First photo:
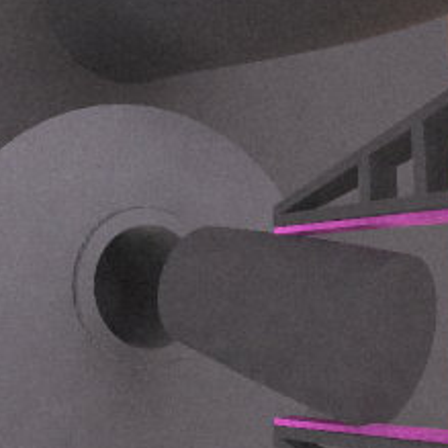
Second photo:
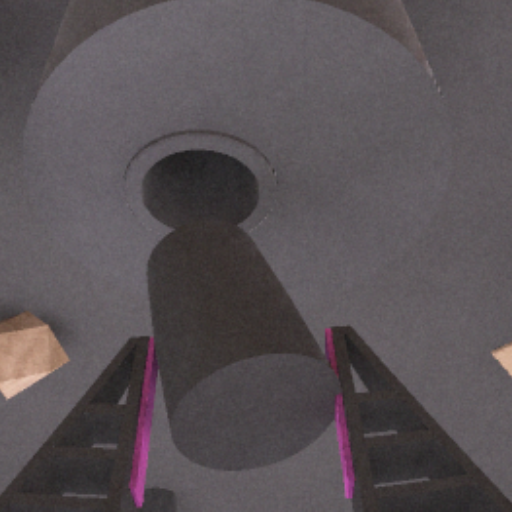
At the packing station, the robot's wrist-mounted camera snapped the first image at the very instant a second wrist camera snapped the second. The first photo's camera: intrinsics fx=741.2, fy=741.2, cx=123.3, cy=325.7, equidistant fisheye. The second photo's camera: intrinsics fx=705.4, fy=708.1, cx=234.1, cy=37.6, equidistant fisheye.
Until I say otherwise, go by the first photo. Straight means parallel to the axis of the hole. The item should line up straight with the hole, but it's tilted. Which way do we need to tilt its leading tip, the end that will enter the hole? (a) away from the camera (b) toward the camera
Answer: a
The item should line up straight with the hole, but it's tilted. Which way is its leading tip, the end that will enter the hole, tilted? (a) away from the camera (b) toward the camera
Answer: b
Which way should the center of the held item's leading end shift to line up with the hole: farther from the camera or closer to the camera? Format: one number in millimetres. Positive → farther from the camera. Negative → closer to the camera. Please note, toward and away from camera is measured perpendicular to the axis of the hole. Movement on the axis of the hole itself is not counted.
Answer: 0
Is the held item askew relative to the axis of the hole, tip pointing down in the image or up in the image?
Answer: Up
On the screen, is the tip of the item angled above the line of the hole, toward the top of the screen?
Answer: Yes
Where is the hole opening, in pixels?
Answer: (150, 286)
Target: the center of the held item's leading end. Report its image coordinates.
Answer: (204, 286)
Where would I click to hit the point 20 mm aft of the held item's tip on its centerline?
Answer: (300, 315)
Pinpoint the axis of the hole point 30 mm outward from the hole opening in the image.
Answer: (247, 277)
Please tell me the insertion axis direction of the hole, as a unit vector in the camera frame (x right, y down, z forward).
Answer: [-0.45, 0.00, 0.89]
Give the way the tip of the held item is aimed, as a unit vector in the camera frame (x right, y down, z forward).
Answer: [-0.62, -0.24, 0.75]
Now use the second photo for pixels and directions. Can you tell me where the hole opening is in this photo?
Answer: (200, 194)
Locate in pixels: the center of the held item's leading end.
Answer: (203, 267)
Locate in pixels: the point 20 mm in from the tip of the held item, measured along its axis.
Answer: (230, 342)
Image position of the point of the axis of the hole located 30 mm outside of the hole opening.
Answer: (196, 321)
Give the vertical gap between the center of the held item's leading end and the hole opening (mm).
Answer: 18
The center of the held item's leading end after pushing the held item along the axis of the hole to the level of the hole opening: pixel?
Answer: (204, 194)
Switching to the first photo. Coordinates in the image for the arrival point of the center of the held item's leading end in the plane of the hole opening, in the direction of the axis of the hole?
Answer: (150, 291)
